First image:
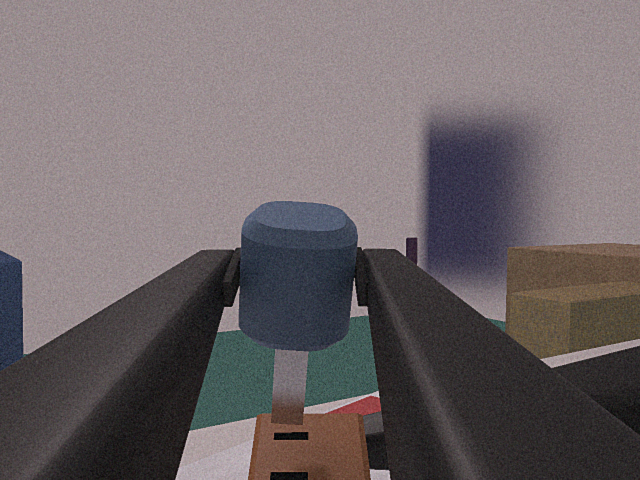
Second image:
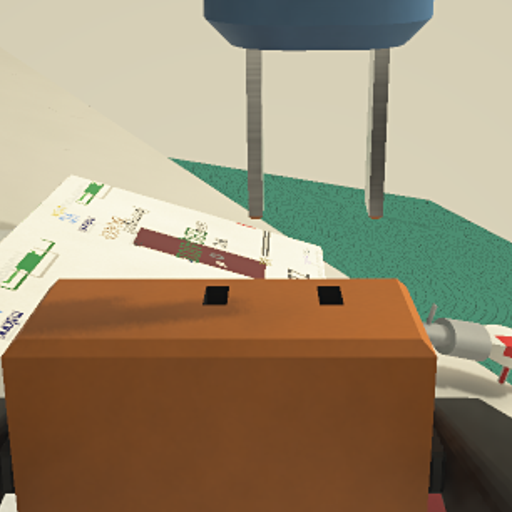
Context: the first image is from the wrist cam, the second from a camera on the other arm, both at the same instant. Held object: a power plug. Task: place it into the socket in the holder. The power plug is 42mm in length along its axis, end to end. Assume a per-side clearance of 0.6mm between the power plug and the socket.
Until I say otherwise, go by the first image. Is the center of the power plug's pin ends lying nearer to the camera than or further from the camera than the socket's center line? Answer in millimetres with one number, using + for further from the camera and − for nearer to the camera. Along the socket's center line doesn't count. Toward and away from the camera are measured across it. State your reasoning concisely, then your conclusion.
The first image: leading end at [288, 404], socket at [290, 455]
The second image: leading end at [314, 211], socket at [273, 295]
Let g be the gap along the axis, d the offset away from the first image's camera, and s the offset to the right in the first image
s ≈ -0.1 mm
In the first image it looks 10.1 mm out along the axis: 0.78 g + 0.62 d = 10.1
In the second image it looks 4.5 mm across the axis (right is positive): 1.0 d + 0.05 s = 4.5
Solving: g = 9.4 mm, d = 4.5 mm
=> 4.5
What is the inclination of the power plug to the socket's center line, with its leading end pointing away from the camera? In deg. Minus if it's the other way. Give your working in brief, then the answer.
Leading end at [288, 404]
30 mm back along its center line: [297, 272]
If it were straight, that would be at [286, 271]
The difference has a component of 0.6 px nearer to the camera
At about 1.96 px/mm, that's 0.6 / 1.96 = 0.3 mm
Its back end leans asin(0.3 / 30) = 1° that way, so its leading end points further from the camera
=> 1
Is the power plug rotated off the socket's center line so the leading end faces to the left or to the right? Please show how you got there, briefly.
Leading end at [288, 404]
30 mm back along its center line: [297, 272]
If it were straight, that would be at [286, 271]
The difference has a component of 10.9 px to the right
At about 5.19 px/mm, that's 10.9 / 5.19 = 2.1 mm
Its back end leans asin(2.1 / 30) = 4° that way, so its leading end points to the left
=> left
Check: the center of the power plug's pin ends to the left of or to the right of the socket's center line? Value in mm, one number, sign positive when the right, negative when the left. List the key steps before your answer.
Leading end at [288, 404], socket at [290, 455]
Gap along the axis ≈ 9.3 mm
Pushed straight in, it lands at [289, 441]
Its miss has a component of 0.7 px to the left
Scale that way ≈ 4.75 px/mm
Offset = 0.7 / 4.75 = 0.1 mm
=> -0.1
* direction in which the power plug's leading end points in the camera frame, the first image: [-0.07, 0.94, 0.34]
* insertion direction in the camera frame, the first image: [0.00, 0.94, 0.33]
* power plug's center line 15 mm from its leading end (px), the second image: [316, 68]
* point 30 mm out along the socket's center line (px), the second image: [273, 7]
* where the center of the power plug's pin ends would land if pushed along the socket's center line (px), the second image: [313, 294]
